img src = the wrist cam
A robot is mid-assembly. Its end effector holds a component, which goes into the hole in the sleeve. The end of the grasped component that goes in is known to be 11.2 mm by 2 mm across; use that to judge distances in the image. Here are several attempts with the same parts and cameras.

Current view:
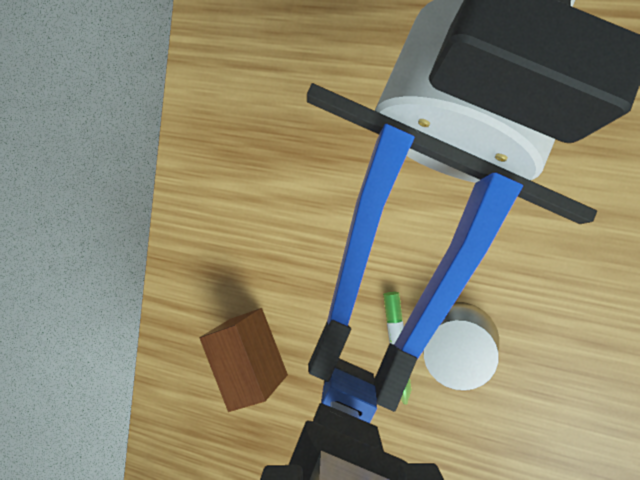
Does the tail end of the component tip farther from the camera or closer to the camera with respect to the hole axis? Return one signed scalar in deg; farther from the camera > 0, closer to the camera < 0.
-12
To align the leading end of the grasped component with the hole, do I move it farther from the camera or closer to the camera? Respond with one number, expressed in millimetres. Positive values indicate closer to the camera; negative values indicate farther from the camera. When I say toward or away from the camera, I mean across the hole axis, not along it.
-0.7
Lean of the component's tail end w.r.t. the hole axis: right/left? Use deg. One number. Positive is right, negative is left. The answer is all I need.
2
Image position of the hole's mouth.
[348, 408]
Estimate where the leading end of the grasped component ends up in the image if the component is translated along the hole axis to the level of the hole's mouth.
[344, 406]

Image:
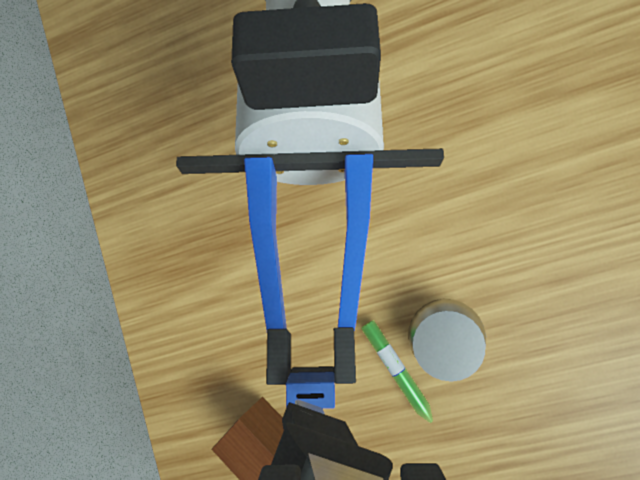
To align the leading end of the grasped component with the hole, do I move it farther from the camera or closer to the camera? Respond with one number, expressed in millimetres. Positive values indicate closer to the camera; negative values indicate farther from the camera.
0.0
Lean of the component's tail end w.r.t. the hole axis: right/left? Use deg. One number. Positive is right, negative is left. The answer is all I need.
10
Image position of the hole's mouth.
[310, 396]
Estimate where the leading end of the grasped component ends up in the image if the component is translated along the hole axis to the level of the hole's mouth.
[310, 396]
